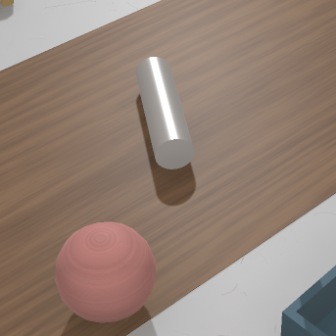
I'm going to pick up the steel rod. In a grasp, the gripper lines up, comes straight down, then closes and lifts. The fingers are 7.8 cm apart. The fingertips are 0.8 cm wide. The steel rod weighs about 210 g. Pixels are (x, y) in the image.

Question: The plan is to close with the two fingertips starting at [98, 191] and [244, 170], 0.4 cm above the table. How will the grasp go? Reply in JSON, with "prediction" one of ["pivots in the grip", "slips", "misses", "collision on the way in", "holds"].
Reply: {"prediction": "misses"}
